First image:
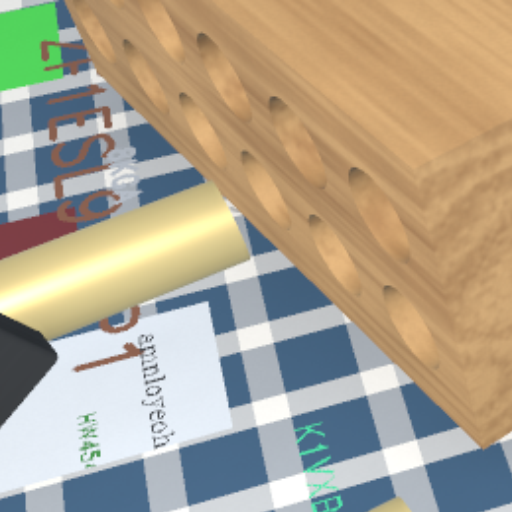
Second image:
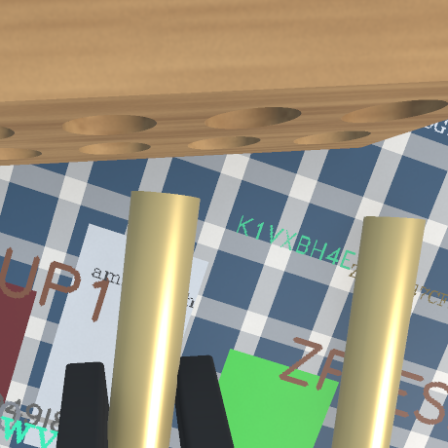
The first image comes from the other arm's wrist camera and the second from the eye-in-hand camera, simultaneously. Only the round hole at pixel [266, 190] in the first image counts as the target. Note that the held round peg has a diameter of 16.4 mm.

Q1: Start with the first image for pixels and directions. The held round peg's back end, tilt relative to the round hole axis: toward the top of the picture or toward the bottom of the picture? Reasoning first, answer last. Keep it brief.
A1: Tip at (230, 220)
30 mm back along its center line: (76, 280)
If it were straight, that would be at (85, 293)
The difference has a component of 15.7 px toward the top of the picture
At about 5.75 px/mm, that's 15.7 / 5.75 = 2.7 mm
Its back end leans asin(2.7 / 30) = 5° that way, so its tip points toward the bottom of the picture
So: up
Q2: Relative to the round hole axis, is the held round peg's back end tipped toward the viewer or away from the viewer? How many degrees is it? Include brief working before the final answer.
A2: If it were straight, the held round peg would be seen about 78° from end-on
It's seen about 86° from end-on
Its back end leans 86 - 78 = 8° away from the viewer, so its tip points toward the viewer
So: 8 degrees away
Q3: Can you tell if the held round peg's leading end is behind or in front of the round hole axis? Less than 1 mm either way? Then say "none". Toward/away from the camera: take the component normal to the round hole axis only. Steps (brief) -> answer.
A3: The first image: tip at (230, 220), round hole at (266, 190)
The second image: tip at (165, 195), round hole at (114, 148)
Let g be the gap along the axis, d the offset away from the first image's camera, and s the offset downward in the first image
s ≈ 2.0 mm
In the first image it looks 8.6 mm out along the axis: 0.97 g + 0.24 d = 8.6
In the second image it looks 11.4 mm across the axis (right is positive): -0.77 d + 0.64 s = 11.4
Solving: g = 12.1 mm, d = -13.1 mm
So: in front
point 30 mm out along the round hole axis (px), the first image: (131, 258)
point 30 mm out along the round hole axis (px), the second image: (122, 270)
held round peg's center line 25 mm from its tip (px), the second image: (153, 298)
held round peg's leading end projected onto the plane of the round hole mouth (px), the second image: (163, 141)
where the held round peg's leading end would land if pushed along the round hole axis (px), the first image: (285, 192)
